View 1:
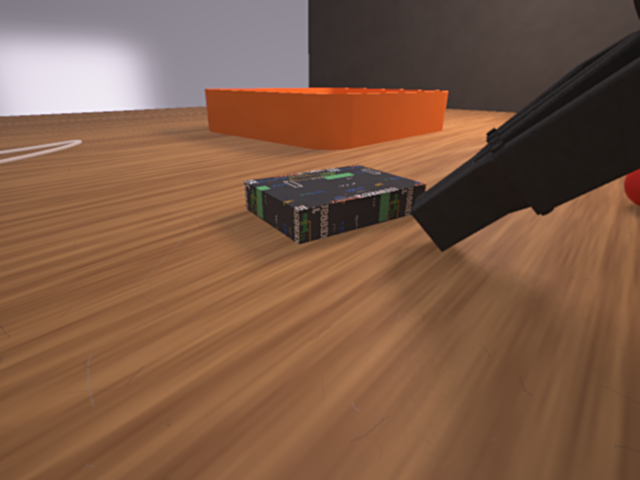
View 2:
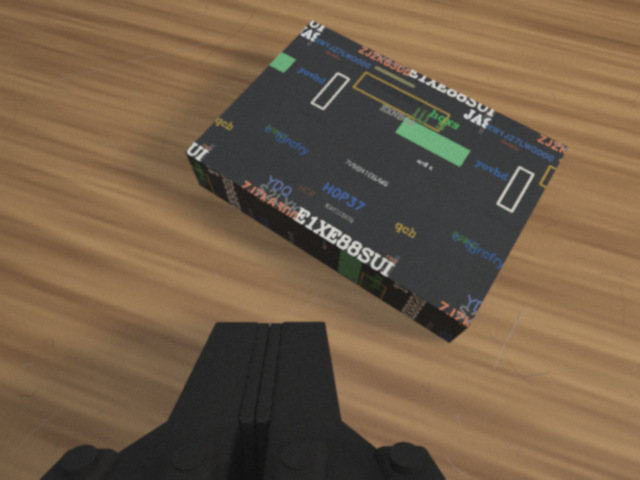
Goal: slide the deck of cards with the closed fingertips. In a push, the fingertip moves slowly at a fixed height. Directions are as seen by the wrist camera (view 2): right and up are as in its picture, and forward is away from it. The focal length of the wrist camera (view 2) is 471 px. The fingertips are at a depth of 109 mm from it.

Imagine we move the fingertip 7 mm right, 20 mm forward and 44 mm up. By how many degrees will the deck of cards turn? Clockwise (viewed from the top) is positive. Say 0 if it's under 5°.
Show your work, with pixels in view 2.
The push goes from [272, 363] to [306, 183].
In view 2, it goes mostly up.
The center of mass is at [374, 166].
The push's line passes left of the center of mass.
Pushing up, left of the center of mass, turns it clockwise.
Answer: 14
